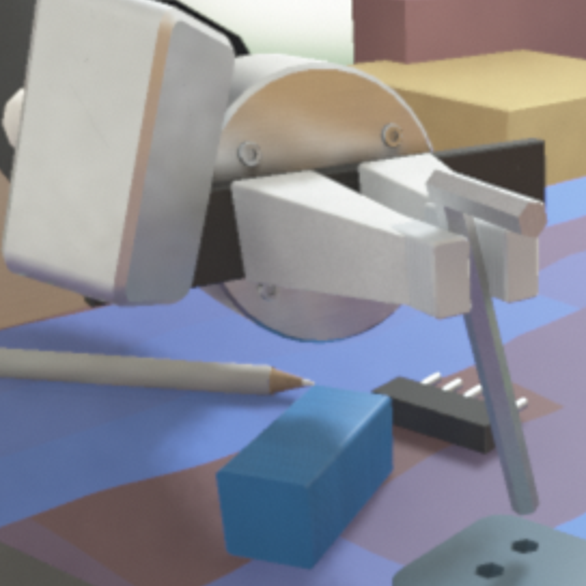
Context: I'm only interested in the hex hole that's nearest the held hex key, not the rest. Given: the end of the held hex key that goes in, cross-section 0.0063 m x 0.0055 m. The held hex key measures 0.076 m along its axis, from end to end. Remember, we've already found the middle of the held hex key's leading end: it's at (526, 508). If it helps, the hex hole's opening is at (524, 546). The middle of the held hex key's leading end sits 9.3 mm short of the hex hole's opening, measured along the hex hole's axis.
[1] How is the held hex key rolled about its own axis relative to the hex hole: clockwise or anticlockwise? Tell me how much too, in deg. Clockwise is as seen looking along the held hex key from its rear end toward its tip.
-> Can't tell exactly from this view: probably between 28 deg clockwise and 8 deg anticlockwise. A closer look or another angle would help.

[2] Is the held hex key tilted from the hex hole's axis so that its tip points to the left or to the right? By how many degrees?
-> Right, 10 deg

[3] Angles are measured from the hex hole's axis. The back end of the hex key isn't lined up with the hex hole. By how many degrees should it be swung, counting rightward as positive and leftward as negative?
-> +10°

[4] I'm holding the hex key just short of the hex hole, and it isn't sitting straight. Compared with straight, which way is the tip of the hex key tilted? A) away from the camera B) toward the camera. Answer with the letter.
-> A

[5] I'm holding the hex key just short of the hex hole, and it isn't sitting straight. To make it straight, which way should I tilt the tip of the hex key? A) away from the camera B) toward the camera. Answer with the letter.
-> B

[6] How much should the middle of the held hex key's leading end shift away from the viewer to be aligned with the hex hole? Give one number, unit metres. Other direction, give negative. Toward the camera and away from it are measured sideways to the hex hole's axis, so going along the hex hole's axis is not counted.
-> -0.001

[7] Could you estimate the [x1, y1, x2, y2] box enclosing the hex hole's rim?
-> [510, 539, 538, 553]

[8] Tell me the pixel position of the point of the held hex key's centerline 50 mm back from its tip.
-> (476, 304)

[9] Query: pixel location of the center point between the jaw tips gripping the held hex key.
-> (488, 271)

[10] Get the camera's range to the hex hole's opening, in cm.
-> 24.2 cm

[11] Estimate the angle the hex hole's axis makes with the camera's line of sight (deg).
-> 60 deg

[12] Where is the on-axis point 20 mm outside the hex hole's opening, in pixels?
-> (522, 466)

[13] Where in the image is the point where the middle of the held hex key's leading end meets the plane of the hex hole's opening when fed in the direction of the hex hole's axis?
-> (527, 544)

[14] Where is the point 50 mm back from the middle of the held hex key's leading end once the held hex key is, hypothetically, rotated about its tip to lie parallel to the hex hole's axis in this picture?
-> (520, 284)
